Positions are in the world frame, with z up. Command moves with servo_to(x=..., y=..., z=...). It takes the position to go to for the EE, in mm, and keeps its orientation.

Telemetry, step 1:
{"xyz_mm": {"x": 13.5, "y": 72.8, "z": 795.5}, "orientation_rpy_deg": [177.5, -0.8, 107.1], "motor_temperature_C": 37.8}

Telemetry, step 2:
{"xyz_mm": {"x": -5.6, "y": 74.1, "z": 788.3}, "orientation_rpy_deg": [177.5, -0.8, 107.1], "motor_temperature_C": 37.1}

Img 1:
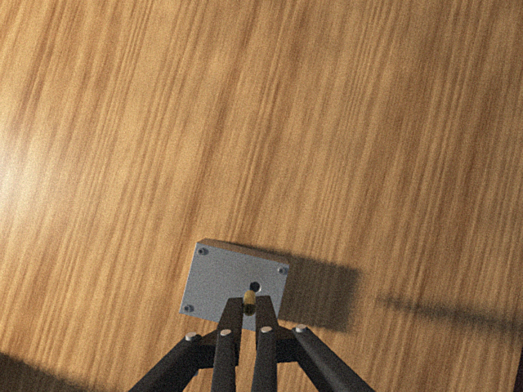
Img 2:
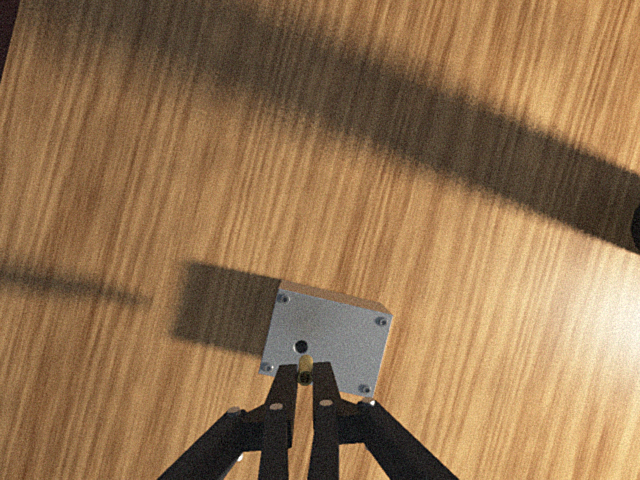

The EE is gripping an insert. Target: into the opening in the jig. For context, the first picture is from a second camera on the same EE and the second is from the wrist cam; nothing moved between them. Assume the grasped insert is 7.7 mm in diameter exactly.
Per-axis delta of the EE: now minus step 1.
{"x": -19.1, "y": 1.3, "z": -7.2}
